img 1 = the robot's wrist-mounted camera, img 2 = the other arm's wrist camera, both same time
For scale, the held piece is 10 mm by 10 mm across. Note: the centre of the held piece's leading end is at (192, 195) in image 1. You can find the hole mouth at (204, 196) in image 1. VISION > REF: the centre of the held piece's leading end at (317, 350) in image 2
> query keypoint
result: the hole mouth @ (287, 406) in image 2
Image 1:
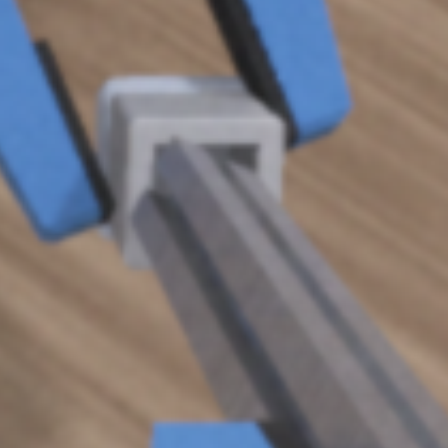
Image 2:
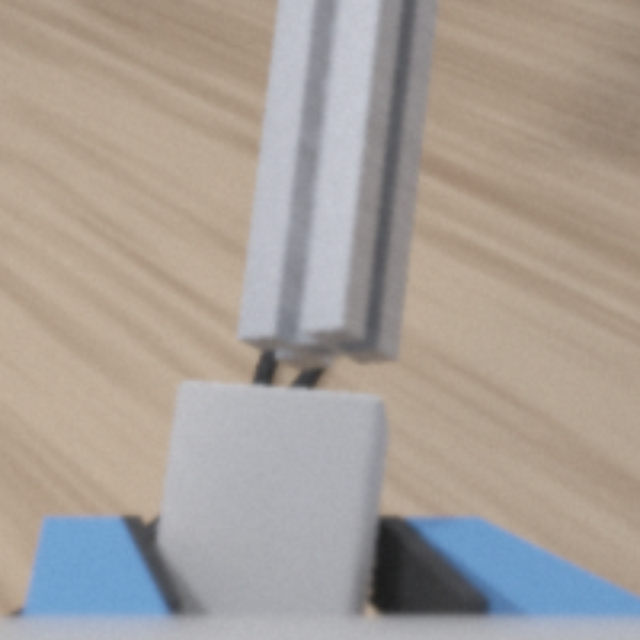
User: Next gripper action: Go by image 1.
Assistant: Tilt the held piece's tail end 3° toward the top of the picture, pivoting on its tip. Twist it 26° anticlockwise, as seen from its tail end. Move the held piece 2 mm to the right and 1 mm toward the bottom of the picture. Then push it straight in.
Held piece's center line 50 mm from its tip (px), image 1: (288, 349)
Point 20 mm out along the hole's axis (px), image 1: (232, 235)
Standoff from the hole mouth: 5 mm
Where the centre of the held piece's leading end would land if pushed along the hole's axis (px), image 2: (309, 405)
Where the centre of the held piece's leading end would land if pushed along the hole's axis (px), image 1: (186, 187)
